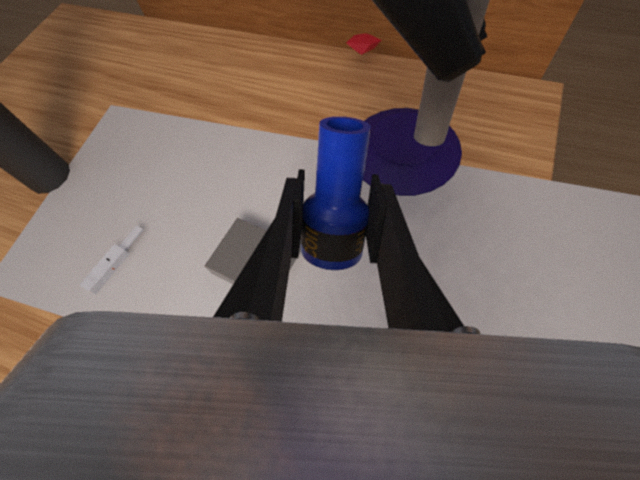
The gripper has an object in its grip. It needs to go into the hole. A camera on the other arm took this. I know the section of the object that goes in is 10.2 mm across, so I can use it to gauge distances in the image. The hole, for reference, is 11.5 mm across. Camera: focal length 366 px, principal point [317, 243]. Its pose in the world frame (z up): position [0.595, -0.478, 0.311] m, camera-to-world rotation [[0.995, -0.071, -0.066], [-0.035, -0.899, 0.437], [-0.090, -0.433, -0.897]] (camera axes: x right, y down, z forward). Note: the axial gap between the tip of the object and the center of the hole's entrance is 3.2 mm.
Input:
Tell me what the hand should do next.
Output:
Tilt the object's tail end 11 degrees away from the camera, pivoting on its tip. Shift the object 25 mm left and 11 mm away from the camera. Then push it straight in.

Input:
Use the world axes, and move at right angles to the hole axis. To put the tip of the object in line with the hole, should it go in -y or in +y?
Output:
+y

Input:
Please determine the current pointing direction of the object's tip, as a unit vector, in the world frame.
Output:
[-0.10, -0.29, -0.95]

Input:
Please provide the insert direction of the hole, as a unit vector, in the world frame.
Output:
[-0.16, -0.46, -0.88]

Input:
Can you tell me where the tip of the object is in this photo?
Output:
[429, 137]

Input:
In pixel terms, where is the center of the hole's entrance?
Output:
[345, 124]

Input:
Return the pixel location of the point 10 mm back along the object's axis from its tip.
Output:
[438, 102]

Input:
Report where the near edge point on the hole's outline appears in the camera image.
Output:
[342, 130]

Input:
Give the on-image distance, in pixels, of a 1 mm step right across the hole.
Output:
3.2

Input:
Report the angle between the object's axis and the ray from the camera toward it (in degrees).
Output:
61 degrees

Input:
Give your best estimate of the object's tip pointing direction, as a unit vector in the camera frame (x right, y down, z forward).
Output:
[0.00, 0.68, 0.73]

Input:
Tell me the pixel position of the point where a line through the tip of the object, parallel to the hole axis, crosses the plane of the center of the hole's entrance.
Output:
[426, 148]

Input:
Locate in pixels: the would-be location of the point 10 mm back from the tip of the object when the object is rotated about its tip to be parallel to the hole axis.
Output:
[438, 99]
